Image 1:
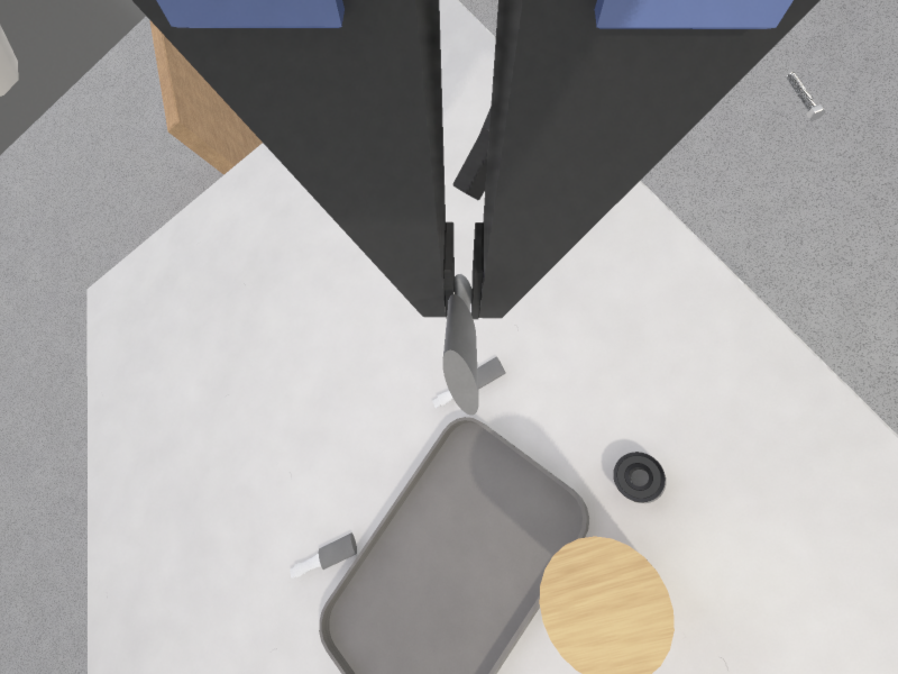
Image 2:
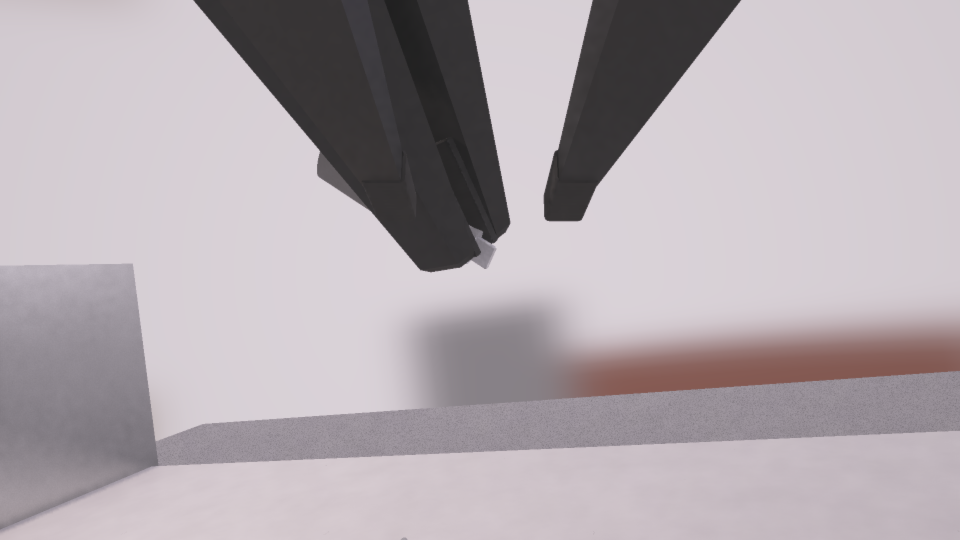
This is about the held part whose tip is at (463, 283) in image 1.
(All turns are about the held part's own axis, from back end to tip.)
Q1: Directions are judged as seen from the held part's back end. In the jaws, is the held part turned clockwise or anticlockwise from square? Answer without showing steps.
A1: Anticlockwise
